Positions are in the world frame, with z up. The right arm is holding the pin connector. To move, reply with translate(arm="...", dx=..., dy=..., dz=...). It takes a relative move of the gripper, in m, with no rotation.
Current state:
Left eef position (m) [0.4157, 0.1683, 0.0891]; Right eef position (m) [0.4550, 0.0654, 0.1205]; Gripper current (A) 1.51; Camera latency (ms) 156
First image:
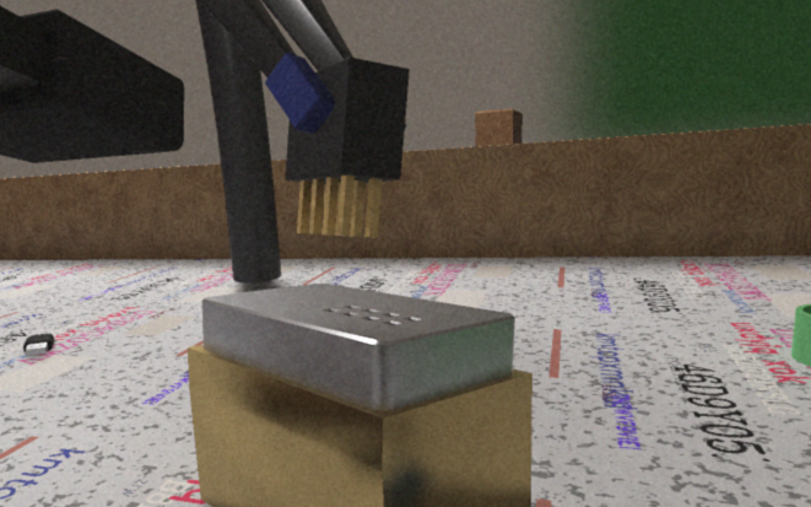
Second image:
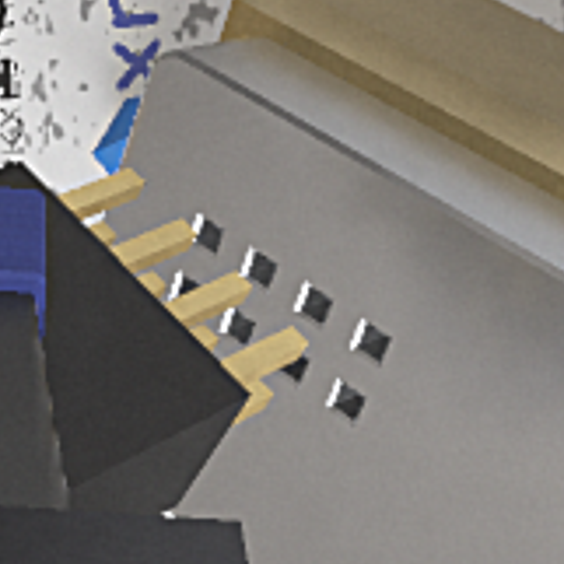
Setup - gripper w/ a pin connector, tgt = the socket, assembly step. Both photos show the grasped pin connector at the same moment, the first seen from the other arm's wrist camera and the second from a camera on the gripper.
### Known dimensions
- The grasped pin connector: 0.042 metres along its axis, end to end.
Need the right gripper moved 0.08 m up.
translate(arm="right", dx=0.0000, dy=0.0000, dz=0.0800)
